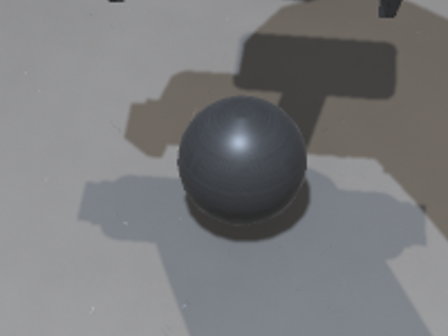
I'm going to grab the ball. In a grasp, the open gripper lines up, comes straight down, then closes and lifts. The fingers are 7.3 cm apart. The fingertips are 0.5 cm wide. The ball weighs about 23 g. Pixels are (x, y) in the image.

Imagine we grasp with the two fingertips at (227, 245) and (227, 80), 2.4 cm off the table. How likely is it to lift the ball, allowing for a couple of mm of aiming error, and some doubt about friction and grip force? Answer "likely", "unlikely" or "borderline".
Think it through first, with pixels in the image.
Way in: clear.
The fingers overlap it by 1.8 cm from their tips.
Width at the pads: 3.9 cm
Once gripped, the pads press on it about 15° from head-on.
Weight: about 23 g
Center of mass: (242, 160), 0.5 cm horizontally from the middle of where it's gripped
The pads can hold that.
Answer: likely
